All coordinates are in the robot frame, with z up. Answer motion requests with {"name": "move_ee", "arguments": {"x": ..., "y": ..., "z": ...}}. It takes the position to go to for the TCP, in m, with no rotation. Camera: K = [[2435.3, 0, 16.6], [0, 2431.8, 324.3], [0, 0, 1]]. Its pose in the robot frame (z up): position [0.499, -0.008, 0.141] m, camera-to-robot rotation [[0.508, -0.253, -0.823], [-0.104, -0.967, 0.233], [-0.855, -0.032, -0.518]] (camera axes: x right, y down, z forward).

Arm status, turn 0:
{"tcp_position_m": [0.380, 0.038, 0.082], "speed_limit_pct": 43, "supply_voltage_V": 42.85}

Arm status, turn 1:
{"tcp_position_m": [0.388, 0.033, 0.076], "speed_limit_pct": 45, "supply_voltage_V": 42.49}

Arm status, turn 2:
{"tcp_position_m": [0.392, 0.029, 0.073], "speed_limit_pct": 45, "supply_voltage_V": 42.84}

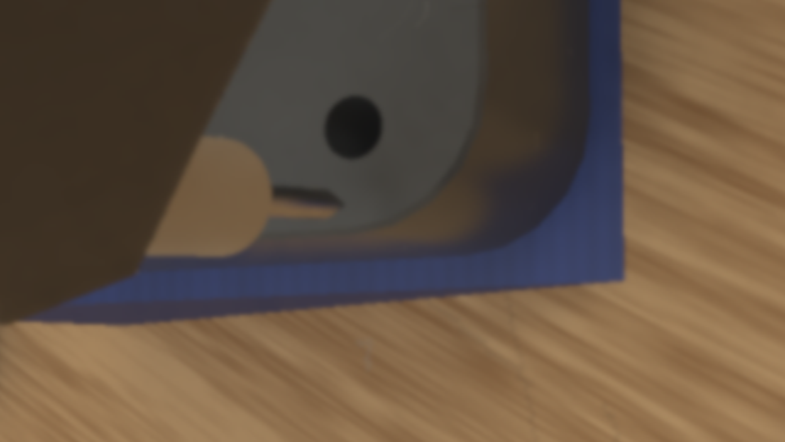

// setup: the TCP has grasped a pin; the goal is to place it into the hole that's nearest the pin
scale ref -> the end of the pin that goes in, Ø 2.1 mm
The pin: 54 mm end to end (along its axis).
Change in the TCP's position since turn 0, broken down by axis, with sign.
[0.012, -0.009, -0.009]

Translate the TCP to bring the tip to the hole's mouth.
{"name": "move_ee", "arguments": {"x": 0.391, "y": 0.035, "z": 0.071}}
